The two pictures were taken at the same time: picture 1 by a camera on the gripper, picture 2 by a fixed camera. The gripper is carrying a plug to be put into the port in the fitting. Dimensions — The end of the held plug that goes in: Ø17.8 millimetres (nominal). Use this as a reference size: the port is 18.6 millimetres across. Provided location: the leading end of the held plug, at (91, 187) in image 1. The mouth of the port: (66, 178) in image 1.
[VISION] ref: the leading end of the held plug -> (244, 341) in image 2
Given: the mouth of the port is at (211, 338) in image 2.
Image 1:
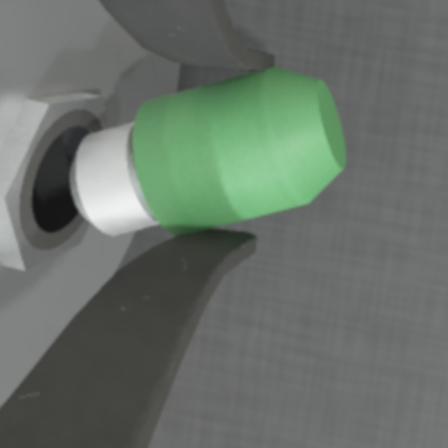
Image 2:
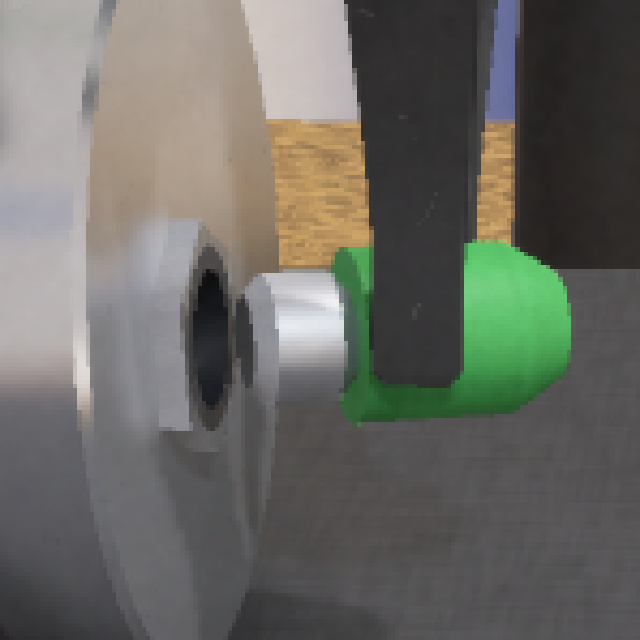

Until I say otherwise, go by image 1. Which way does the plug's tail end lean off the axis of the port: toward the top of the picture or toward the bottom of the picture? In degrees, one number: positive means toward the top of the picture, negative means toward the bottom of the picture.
+25
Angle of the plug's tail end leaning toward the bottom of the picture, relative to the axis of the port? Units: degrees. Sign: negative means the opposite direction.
-25
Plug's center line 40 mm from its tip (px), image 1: (314, 128)
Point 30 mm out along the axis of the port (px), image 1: (232, 214)
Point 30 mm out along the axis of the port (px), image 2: (434, 343)
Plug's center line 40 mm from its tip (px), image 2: (531, 326)
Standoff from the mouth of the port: 5 mm
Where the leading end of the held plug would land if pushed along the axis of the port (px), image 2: (210, 341)
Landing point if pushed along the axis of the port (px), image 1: (66, 182)
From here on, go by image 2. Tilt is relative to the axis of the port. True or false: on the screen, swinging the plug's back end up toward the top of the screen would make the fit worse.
True
